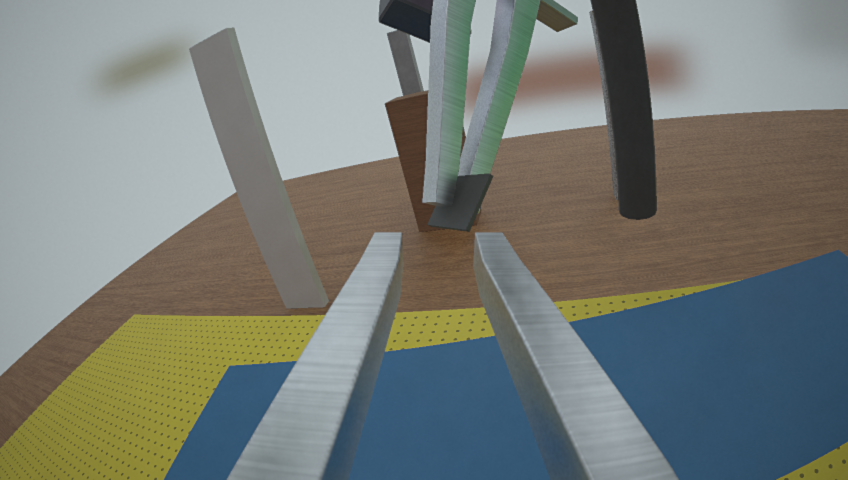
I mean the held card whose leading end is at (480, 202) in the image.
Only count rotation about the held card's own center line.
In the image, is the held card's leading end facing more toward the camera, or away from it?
Toward
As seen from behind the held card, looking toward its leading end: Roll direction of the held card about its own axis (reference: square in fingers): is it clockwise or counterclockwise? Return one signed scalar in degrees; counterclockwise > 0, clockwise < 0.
14
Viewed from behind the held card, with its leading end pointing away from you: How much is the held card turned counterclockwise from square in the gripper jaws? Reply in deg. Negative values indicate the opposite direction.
14
